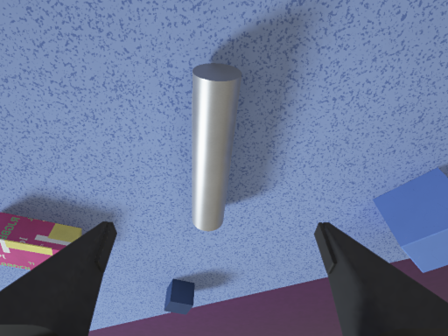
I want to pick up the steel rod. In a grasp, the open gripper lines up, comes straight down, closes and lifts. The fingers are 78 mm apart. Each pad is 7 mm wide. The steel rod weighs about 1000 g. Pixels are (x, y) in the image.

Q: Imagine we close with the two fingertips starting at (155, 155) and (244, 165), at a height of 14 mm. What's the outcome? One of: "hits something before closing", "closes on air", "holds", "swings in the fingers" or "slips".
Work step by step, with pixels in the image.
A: Way in: clear.
The fingers overlap it by 19 mm from their tips.
Width at the pads: 33 mm
Once gripped, the pads press on it about 5° from head-on.
Weight: about 1000 g
Center of mass: (211, 161), 3 mm horizontally from the middle of where it's gripped
The pads can hold that.
Answer: holds
